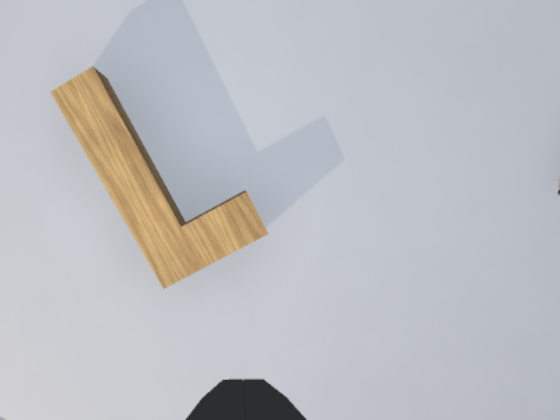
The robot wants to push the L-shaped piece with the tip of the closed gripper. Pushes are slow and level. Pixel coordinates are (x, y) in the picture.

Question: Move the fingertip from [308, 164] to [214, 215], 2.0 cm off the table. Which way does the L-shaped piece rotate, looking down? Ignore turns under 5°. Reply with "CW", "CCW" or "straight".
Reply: CW

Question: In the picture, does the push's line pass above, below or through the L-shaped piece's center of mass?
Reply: Below it

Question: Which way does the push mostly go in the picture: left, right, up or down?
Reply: left
